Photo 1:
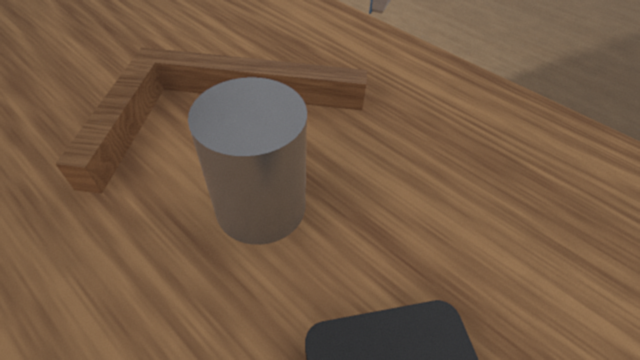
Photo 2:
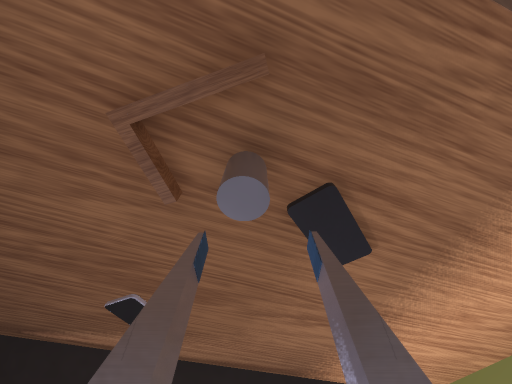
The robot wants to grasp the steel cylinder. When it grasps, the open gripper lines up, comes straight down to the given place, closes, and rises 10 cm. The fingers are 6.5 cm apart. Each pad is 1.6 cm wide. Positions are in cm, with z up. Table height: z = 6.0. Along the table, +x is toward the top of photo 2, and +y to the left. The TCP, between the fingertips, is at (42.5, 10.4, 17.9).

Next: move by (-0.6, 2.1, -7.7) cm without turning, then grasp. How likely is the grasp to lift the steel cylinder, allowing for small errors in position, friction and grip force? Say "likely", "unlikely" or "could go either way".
could go either way

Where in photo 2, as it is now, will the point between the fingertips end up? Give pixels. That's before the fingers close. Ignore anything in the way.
(236, 188)

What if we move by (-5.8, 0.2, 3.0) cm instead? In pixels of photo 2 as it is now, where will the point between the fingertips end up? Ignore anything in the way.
(254, 338)

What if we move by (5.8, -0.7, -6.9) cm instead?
(266, 124)

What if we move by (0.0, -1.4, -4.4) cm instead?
(274, 202)

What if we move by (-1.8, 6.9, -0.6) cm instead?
(160, 252)
